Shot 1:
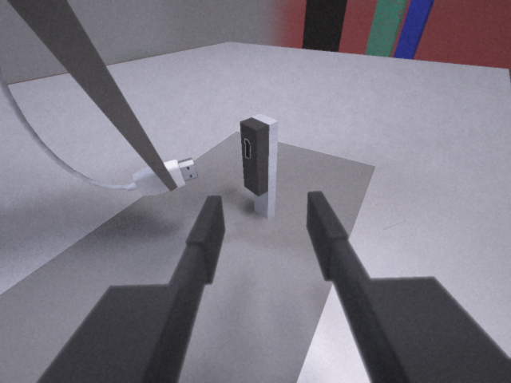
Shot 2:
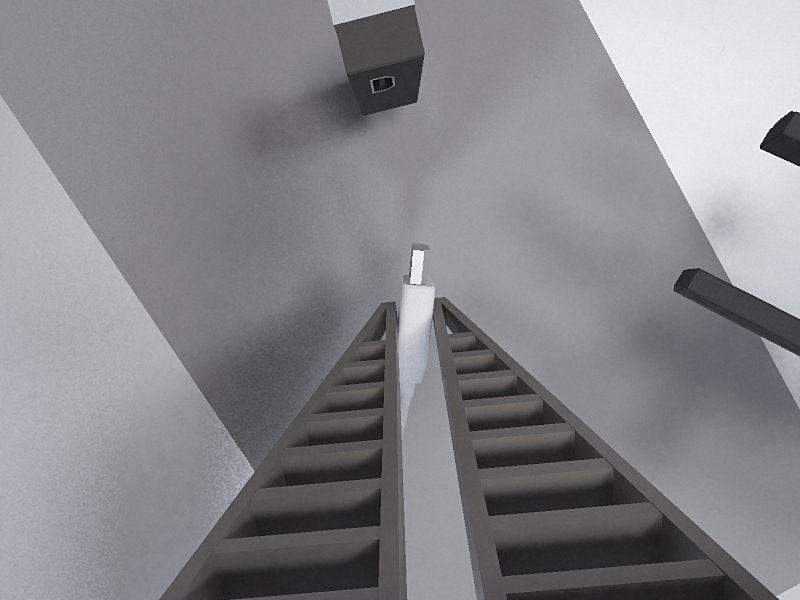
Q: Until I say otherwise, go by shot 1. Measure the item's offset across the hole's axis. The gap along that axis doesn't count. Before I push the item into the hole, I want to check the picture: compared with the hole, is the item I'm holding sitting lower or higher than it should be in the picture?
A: higher
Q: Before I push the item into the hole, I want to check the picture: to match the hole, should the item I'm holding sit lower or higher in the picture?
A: lower
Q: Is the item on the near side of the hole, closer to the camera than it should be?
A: Yes
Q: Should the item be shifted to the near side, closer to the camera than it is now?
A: No
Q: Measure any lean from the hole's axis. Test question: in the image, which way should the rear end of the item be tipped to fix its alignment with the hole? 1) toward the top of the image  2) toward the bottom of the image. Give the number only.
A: 2
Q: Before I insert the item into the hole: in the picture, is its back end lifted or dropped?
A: Lifted
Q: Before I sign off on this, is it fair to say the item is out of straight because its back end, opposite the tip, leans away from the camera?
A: Yes
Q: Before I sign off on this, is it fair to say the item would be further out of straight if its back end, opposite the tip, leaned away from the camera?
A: Yes
